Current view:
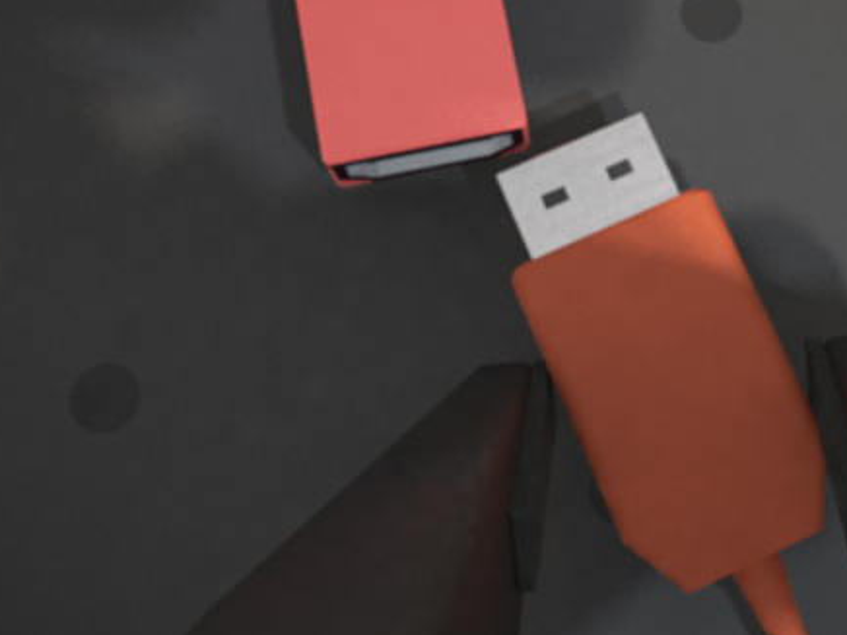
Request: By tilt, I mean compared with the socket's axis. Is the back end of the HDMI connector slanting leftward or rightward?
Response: It slants rightward.
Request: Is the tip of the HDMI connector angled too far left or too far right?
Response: Too far left
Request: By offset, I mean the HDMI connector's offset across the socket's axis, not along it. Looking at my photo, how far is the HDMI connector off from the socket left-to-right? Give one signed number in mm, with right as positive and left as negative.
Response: +12 mm
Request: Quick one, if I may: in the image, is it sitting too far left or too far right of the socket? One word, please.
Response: right
